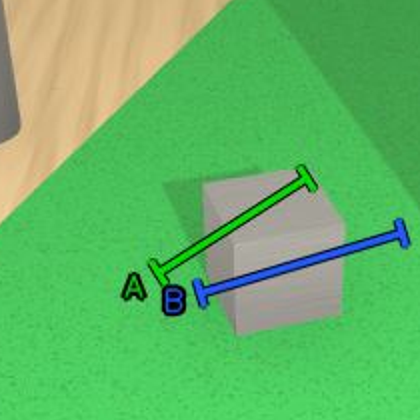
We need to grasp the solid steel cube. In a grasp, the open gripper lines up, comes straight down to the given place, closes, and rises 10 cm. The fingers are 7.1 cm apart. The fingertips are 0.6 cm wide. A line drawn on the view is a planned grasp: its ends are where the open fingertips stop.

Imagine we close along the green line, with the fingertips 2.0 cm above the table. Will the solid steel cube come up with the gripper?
No
